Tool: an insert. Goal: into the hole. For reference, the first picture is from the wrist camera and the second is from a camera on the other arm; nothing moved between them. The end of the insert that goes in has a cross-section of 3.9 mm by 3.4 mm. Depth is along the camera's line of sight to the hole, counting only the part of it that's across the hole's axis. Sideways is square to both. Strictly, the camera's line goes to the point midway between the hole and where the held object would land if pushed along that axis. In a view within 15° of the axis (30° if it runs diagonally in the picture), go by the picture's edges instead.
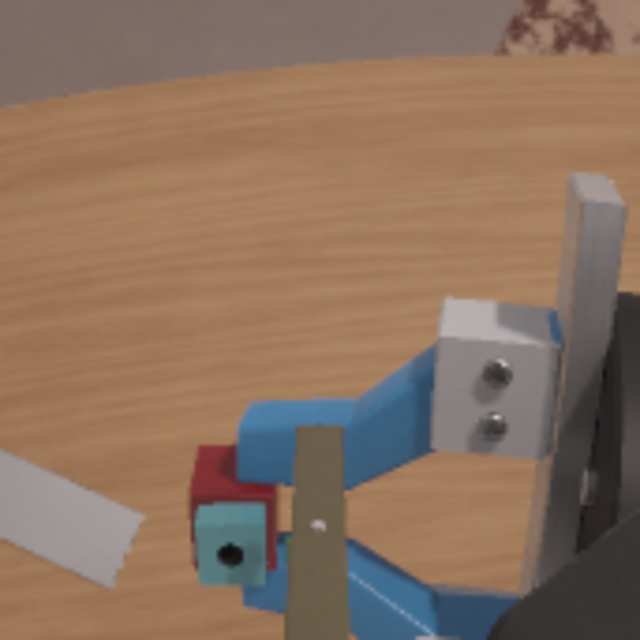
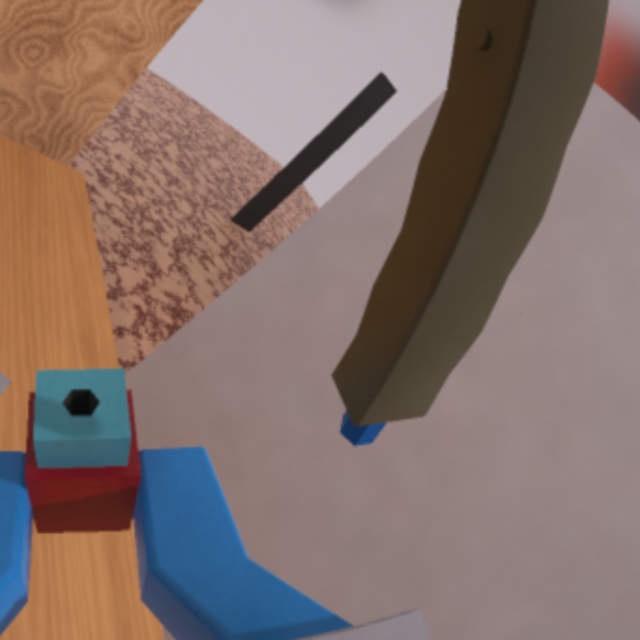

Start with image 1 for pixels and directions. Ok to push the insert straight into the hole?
Not yet. Move the insert 11.2 mm left and 25.5 mm away from the camera. Then push it straight in.
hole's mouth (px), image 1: [230, 555]
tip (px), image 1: [320, 435]
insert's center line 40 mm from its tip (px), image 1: [317, 621]
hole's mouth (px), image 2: [81, 402]
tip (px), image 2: [356, 430]
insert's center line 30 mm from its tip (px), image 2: [511, 110]
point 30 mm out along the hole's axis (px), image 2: [78, 156]
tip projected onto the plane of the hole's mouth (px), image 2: [314, 487]
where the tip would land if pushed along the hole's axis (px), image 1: [319, 401]
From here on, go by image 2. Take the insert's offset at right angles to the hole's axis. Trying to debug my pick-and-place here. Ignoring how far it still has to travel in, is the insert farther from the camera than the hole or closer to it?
Closer
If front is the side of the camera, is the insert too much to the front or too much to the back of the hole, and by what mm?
Too much to the front, 1.4 mm.
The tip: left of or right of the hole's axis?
right
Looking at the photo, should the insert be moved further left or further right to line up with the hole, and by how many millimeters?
Further left, 27.9 mm
